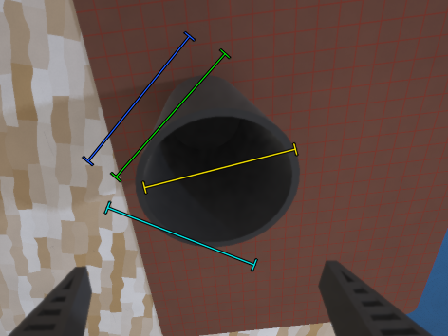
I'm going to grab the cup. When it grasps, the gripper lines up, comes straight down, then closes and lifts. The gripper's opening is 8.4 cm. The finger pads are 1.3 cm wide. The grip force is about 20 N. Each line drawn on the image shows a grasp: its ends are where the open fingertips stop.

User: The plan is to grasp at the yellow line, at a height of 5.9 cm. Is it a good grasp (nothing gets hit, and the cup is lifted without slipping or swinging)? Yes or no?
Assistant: Yes
